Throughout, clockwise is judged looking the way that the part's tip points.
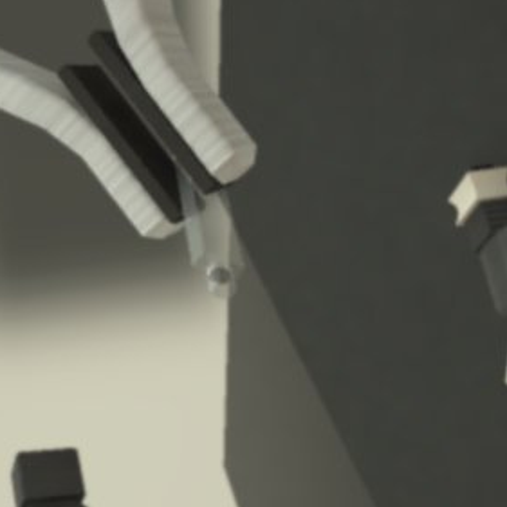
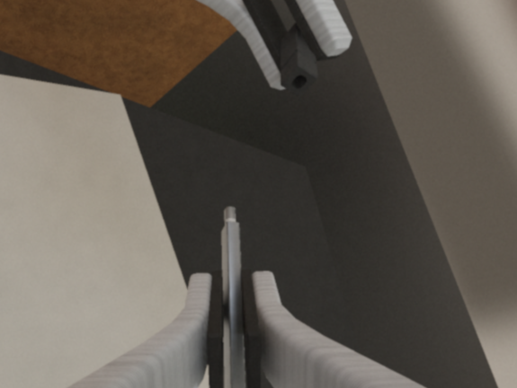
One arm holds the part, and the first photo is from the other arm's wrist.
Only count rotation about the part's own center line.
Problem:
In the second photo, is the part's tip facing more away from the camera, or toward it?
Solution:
Away
